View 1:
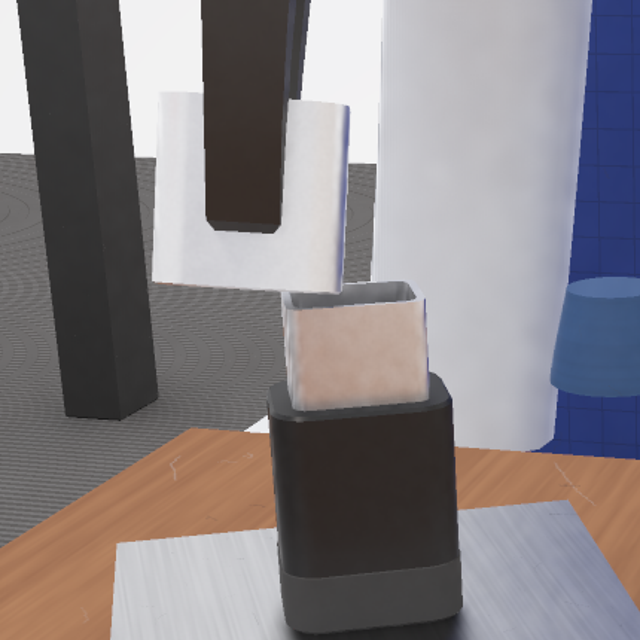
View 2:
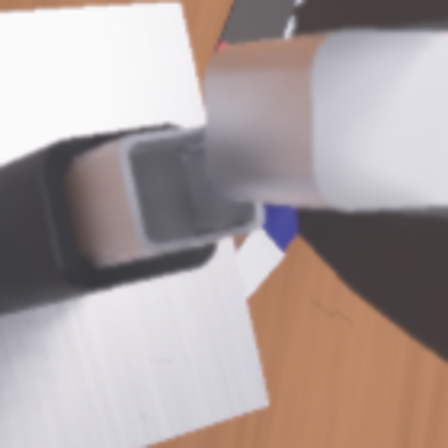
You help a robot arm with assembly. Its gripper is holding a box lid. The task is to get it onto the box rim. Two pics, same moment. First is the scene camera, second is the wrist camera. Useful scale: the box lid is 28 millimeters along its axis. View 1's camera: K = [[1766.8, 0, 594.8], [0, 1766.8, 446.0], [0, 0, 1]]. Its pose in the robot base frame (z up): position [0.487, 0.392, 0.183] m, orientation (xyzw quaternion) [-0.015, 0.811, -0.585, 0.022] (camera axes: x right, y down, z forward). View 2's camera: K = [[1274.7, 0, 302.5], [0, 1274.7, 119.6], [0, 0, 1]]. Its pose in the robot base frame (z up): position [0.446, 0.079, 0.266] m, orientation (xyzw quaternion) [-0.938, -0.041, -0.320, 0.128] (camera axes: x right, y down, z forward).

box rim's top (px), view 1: (352, 294)
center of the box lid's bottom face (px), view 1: (249, 287)
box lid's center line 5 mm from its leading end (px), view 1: (251, 255)
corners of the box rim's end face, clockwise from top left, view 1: (279, 287), (413, 278), (427, 301), (286, 311)
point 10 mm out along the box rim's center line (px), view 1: (348, 232)
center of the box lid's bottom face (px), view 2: (287, 121)
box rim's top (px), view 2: (194, 184)
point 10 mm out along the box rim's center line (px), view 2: (234, 171)
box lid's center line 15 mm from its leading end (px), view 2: (346, 120)
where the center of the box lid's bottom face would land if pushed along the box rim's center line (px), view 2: (273, 126)
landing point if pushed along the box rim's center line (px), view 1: (251, 310)

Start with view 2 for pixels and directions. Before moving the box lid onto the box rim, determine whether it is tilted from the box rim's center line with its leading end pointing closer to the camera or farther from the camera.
farther

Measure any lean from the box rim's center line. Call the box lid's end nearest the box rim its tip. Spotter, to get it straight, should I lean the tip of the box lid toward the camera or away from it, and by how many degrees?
Toward the camera, 9°

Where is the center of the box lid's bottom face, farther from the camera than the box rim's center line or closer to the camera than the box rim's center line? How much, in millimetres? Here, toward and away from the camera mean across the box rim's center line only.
16.9 mm farther

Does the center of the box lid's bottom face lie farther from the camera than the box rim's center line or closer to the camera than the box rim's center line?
farther

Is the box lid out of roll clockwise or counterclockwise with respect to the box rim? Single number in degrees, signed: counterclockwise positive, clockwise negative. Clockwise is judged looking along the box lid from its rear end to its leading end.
-6

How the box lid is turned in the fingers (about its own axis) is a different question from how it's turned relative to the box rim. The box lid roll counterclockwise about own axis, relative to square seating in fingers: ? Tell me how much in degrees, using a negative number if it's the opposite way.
0

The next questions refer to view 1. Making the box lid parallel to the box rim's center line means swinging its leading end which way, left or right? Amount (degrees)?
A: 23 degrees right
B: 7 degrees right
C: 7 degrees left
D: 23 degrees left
B

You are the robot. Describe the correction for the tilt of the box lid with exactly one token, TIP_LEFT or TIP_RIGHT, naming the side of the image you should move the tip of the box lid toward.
TIP_RIGHT
